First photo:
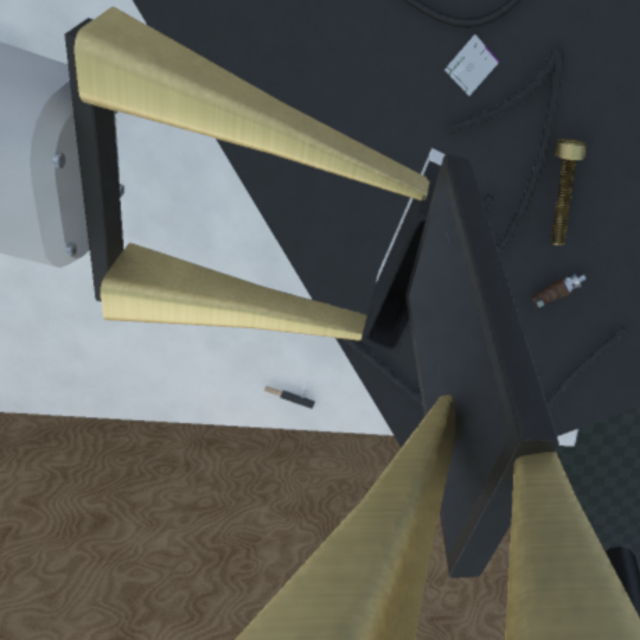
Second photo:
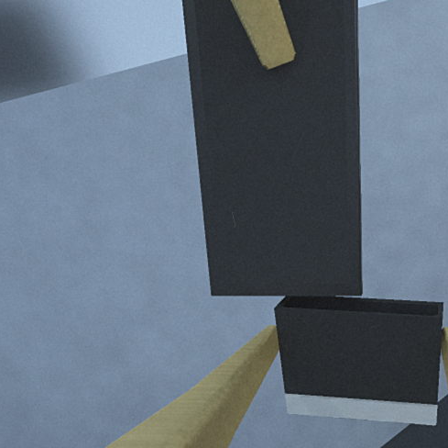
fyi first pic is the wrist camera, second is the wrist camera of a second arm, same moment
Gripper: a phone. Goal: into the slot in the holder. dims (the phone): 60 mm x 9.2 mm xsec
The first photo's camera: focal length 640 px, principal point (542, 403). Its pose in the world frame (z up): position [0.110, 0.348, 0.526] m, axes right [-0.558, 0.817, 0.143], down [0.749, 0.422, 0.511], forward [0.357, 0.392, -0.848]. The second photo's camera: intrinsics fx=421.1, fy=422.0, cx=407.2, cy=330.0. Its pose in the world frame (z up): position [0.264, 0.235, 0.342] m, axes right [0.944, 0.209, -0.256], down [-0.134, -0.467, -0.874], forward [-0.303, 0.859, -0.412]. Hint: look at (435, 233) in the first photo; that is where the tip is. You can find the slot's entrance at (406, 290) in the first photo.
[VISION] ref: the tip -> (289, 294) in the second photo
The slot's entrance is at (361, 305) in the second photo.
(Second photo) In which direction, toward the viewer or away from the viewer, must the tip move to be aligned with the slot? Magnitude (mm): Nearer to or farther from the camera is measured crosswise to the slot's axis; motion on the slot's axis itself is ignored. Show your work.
The second photo: tip at (289, 294), slot at (361, 305)
The first photo: tip at (435, 233), slot at (406, 290)
Let g be the gap along the axis, d the offset away from the second photo's camera, and s the offset to the right in the second photo
s ≈ -28.6 mm
In the second photo it looks 5.0 mm out along the axis: 0.92 g + 0.38 d + 0.03 s = 5.0
In the first photo it looks 5.8 mm across the axis (right is positive): 0.99 d + 0.11 s = 5.8
Solving: g = 2.6 mm, d = 9.0 mm
Answer: 9.0 mm toward
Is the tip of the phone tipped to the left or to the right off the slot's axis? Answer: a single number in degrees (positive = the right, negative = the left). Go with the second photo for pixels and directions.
-2
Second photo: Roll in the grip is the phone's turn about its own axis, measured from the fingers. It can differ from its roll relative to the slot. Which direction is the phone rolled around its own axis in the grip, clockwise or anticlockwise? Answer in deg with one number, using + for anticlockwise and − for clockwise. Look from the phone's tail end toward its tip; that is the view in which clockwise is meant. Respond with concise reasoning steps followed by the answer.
Across its tip, its midline runs from (214, 294) to (362, 294)
Square in the fingers, that would run from (208, 298) to (358, 290)
So it's rolled about 22° clockwise
Answer: -22
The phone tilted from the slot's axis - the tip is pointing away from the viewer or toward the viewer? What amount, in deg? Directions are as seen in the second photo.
13 deg toward
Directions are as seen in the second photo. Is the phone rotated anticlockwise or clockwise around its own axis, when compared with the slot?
Anticlockwise
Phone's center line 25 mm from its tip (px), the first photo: (445, 277)
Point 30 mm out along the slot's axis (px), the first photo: (396, 340)
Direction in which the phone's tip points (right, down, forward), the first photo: [-0.23, -0.75, 0.62]
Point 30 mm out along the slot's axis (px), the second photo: (358, 231)
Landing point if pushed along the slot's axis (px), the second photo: (289, 300)
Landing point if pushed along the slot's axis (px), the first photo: (436, 229)
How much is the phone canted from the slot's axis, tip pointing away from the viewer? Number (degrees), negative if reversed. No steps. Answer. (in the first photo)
-1
